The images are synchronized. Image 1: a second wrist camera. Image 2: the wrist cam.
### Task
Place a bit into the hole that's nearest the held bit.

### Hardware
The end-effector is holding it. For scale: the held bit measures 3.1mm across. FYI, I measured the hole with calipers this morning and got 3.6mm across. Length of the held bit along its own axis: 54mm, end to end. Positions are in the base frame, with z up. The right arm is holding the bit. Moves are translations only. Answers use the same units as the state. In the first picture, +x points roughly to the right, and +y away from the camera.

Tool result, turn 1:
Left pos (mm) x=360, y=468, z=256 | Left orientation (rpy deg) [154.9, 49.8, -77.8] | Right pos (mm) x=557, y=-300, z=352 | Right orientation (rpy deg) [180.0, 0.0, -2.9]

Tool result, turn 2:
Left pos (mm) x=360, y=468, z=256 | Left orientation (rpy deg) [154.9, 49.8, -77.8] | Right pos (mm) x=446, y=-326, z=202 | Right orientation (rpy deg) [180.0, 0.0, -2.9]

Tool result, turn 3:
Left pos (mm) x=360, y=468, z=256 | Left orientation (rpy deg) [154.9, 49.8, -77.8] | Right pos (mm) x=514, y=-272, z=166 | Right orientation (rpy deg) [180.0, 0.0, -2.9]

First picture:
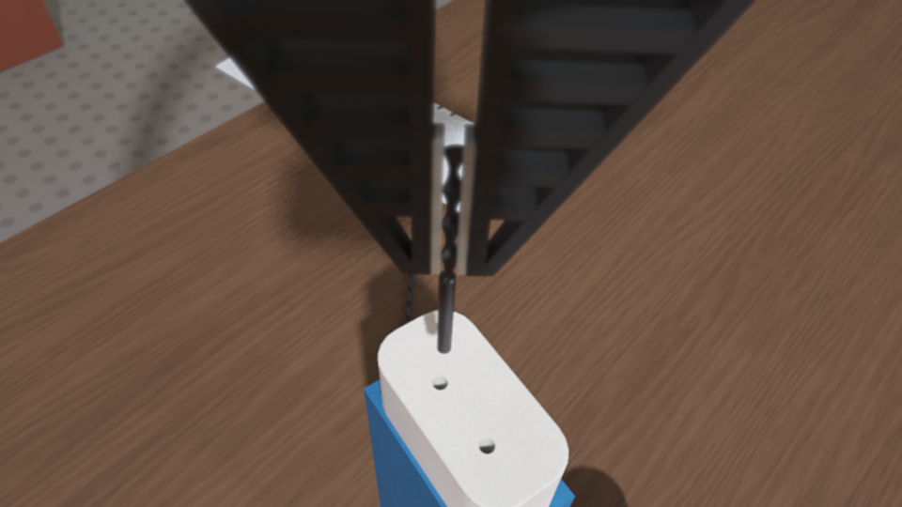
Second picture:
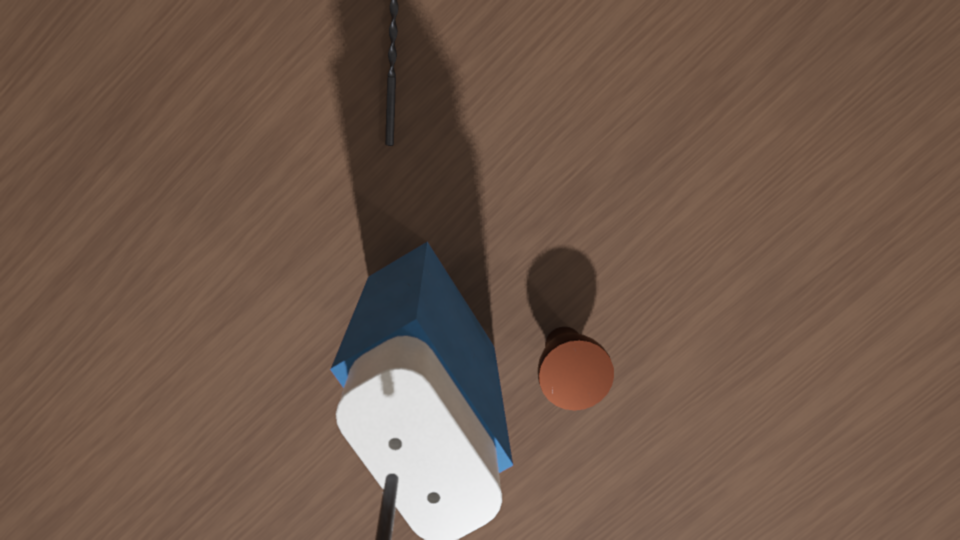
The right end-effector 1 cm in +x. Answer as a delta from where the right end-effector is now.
x=10, y=0, z=0

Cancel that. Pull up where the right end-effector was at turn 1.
x=557, y=-300, z=352

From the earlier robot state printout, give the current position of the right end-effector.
x=514, y=-272, z=166

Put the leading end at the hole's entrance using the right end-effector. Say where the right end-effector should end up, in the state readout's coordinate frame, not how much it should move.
x=514, y=-272, z=151
